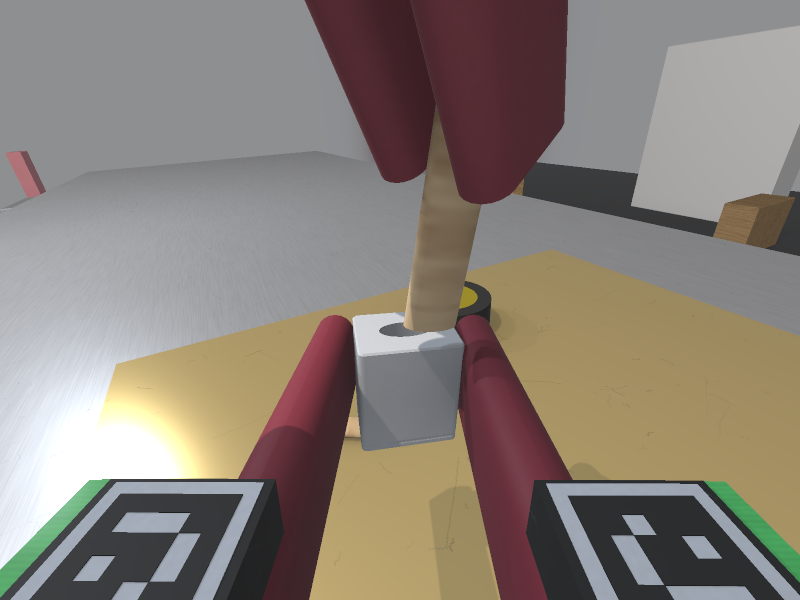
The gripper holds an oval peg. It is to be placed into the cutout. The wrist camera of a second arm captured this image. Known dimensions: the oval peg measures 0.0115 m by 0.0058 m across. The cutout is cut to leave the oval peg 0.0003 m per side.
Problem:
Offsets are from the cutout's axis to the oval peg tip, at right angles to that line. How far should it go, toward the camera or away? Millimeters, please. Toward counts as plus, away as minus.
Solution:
-7.3 mm

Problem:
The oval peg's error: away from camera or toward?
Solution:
Toward the camera.

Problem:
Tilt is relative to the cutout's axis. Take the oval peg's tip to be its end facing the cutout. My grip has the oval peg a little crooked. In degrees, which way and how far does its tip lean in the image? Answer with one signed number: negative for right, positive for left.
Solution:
6°

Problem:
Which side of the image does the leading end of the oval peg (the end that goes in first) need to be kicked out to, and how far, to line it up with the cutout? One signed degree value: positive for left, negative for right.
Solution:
-6°

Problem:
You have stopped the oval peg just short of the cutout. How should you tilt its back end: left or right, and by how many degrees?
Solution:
Left, 6°

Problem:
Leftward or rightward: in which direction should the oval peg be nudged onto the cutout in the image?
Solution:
Leftward

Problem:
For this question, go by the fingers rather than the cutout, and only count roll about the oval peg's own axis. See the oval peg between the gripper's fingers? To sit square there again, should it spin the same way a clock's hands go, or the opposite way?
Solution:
It should spin the opposite way to a clock's hands, by 28°.

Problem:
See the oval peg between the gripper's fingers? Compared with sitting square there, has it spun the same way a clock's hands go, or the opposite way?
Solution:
It has spun the same way as a clock's hands, by 28°.

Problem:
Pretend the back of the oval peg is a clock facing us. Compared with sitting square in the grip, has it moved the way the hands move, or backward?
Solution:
It has moved the way the hands move, 28°.

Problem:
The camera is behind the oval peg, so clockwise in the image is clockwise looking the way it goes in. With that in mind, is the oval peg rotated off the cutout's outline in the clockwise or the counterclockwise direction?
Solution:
It's rotated off in the counterclockwise direction.

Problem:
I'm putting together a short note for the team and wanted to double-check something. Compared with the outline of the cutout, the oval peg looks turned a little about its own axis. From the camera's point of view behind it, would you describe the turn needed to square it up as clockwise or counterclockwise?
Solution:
Clockwise
